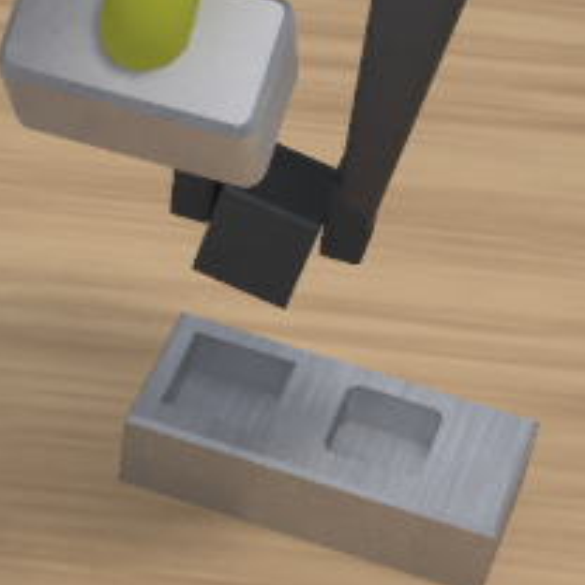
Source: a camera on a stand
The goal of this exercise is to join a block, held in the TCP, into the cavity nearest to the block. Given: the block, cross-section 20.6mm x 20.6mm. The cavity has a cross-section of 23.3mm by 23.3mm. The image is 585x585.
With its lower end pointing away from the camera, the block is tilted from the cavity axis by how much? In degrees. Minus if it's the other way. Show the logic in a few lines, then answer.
Lower end at (250, 262)
20 mm back along its center line: (281, 187)
If it were straight, that would be at (262, 186)
The difference has a component of 3.9 px away from the camera
At about 3.38 px/mm, that's 3.9 / 3.38 = 1.2 mm
Its tail end leans asin(1.2 / 20) = 3° that way, so its lower end points toward the camera
=> -3
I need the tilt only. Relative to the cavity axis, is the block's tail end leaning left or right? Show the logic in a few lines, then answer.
Lower end at (250, 262)
20 mm back along its center line: (281, 187)
If it were straight, that would be at (262, 186)
The difference has a component of 19.7 px right
At about 5.09 px/mm, that's 19.7 / 5.09 = 3.9 mm
Its tail end leans asin(3.9 / 20) = 11° that way, so its lower end points left
=> right
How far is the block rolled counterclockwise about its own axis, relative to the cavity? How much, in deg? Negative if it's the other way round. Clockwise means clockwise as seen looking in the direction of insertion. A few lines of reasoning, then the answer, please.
Across its lower end, its midline runs from (207, 243) to (294, 281)
Matched to the cavity, that would run from (207, 242) to (294, 282)
So it's rolled about 2° counterclockwise
=> 2
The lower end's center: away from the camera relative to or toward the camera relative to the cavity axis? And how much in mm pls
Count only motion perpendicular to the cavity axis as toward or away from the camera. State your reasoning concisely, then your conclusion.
Lower end at (250, 262), cavity at (228, 381)
Gap along the axis ≈ 39.3 mm
Pushed straight in, it lands at (230, 398)
Its miss has a component of 16.4 px toward the camera
Scale that way ≈ 3.31 px/mm
Offset = 16.4 / 3.31 = 5.0 mm
=> toward, 5.0 mm
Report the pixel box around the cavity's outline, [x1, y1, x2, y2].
[160, 331, 296, 433]
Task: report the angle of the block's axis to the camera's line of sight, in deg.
52°
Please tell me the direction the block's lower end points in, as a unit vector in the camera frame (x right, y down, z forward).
[-0.26, 0.61, 0.75]
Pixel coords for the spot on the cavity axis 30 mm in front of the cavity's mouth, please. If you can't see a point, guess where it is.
(244, 279)
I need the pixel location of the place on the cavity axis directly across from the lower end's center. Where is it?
(249, 245)
